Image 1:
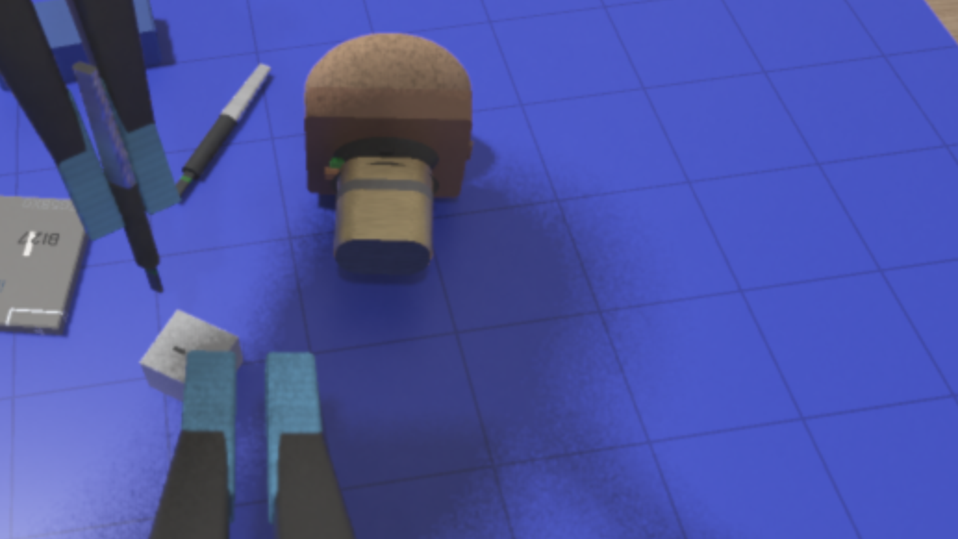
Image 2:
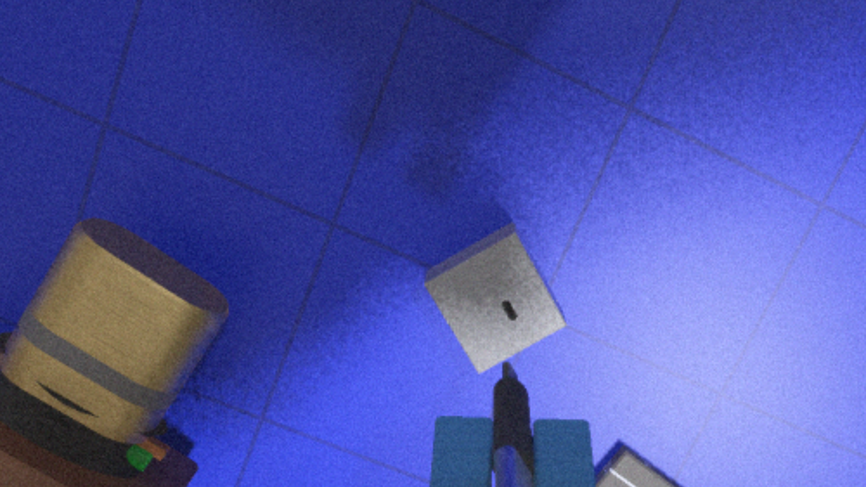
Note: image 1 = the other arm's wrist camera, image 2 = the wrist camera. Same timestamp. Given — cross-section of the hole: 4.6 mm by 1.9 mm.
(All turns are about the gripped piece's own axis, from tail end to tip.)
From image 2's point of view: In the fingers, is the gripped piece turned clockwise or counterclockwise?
Counterclockwise

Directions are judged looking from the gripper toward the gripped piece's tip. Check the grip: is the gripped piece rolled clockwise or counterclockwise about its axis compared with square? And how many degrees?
Counterclockwise, 31 degrees

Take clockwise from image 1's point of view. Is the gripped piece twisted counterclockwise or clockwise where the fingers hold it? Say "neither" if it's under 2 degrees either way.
Counterclockwise

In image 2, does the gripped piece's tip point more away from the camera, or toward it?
Away
